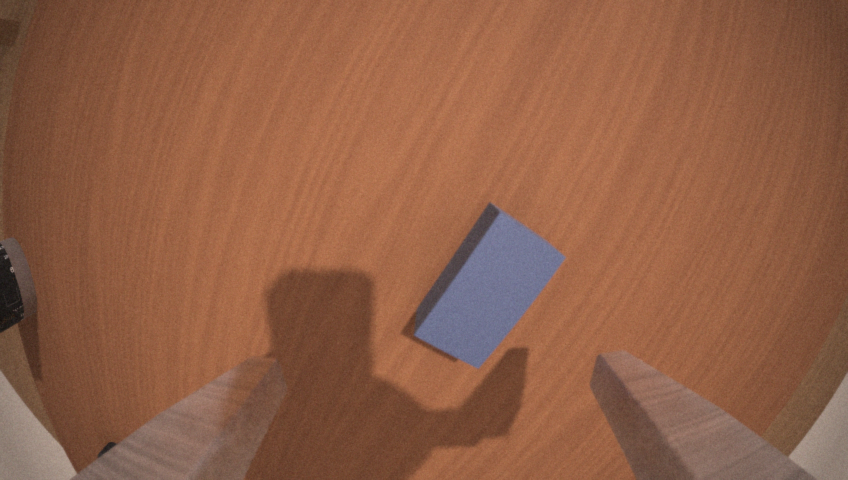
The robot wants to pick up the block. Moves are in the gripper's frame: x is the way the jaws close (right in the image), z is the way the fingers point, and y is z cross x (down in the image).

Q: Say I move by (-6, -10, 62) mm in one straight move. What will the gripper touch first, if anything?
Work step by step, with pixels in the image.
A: Path of the gripper's tip: (438, 382) to (421, 260)
Height above the table: 40 mm to -22 mm
After 41 mm, a finger hits the table at (541, 275).
Answer: The table

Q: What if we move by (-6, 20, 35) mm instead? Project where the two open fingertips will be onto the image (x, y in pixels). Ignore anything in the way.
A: (314, 358) and (529, 357)

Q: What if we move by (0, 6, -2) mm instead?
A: (285, 398) and (591, 394)
